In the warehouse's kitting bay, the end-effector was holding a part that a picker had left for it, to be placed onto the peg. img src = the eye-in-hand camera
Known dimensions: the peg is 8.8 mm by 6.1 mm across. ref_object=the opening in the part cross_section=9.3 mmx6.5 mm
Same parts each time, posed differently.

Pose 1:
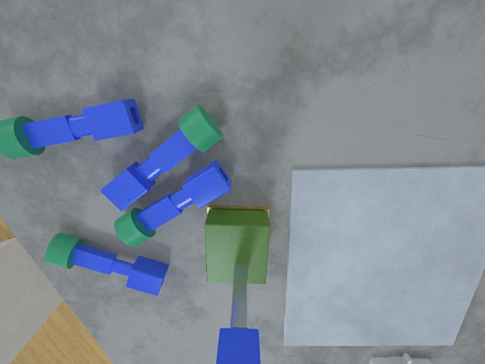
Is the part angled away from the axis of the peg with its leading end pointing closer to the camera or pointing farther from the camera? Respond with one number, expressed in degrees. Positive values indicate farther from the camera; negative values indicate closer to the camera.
0.0
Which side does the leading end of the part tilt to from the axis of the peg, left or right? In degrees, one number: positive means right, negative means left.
0.0
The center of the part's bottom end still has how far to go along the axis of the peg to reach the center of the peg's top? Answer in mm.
3.7 mm

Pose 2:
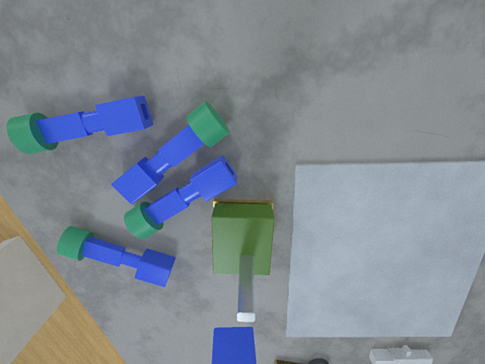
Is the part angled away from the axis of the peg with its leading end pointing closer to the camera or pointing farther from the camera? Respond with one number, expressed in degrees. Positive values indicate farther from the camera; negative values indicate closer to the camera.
-2.8
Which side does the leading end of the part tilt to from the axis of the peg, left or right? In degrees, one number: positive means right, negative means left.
-3.7
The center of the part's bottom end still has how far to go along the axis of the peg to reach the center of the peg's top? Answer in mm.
10.9 mm

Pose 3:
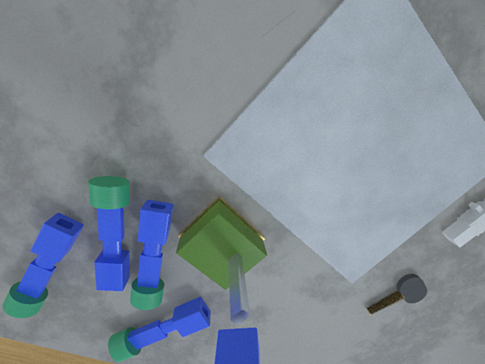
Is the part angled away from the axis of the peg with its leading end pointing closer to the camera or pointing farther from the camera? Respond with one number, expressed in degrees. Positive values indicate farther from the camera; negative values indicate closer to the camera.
-1.2
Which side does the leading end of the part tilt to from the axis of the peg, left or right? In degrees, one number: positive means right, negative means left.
5.8
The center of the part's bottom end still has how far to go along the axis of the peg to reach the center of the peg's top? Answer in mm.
8.3 mm

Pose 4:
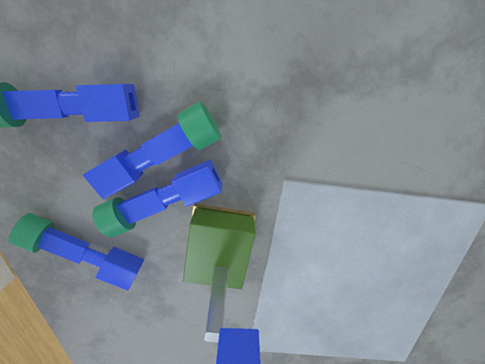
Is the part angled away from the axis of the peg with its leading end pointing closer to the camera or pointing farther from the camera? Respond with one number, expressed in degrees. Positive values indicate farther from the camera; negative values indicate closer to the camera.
0.2
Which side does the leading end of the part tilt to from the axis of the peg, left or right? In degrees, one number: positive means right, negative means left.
2.0
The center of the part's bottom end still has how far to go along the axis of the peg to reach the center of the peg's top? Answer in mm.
1.8 mm

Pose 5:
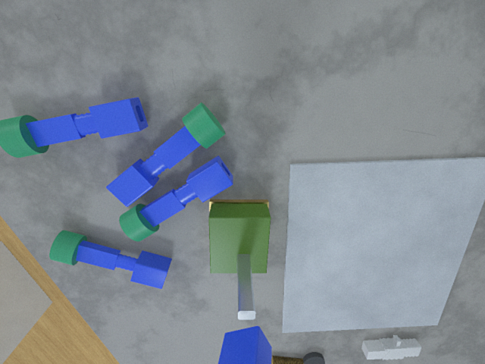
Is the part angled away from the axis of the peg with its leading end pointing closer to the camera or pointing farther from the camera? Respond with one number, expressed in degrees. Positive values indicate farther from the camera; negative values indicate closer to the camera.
0.9
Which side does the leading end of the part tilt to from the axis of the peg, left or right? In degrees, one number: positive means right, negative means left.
10.3
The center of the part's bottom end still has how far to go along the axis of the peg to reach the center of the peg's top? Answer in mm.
13.1 mm

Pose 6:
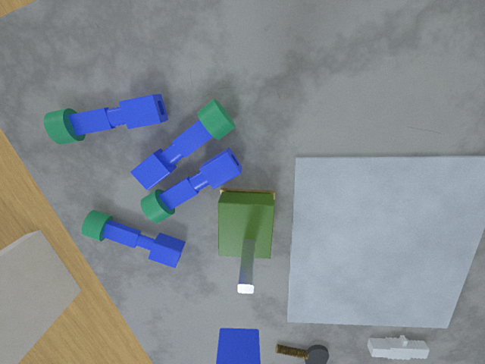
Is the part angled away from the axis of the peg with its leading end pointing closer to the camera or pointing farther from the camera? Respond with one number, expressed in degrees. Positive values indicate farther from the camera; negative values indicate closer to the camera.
-0.4
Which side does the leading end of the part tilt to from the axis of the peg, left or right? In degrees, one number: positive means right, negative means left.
-2.9
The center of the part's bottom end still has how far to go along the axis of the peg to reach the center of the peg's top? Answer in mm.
28.4 mm

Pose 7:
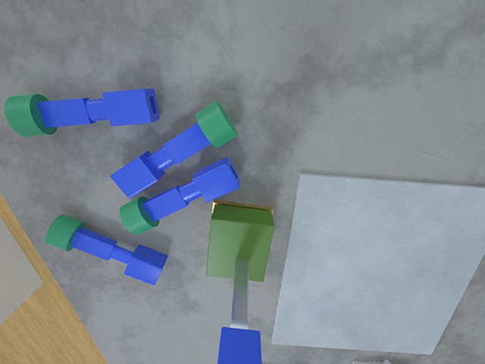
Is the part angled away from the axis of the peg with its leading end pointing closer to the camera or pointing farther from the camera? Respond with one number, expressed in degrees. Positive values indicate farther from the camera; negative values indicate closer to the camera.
0.5
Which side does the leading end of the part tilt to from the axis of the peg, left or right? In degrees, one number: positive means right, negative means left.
0.3
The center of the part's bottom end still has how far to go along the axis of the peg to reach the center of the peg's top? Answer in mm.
7.5 mm

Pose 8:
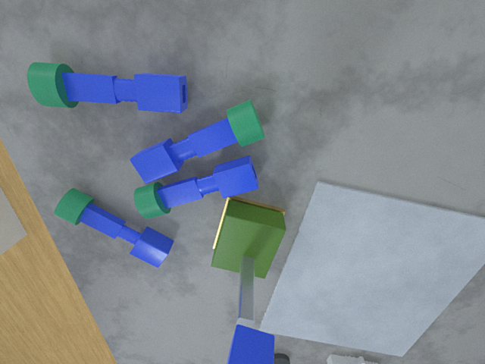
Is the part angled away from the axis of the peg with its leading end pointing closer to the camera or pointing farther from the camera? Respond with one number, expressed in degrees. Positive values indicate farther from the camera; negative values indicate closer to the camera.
3.5
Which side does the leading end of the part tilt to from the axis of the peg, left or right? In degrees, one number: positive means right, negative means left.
7.3
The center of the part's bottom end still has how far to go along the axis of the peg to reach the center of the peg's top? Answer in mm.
12.3 mm
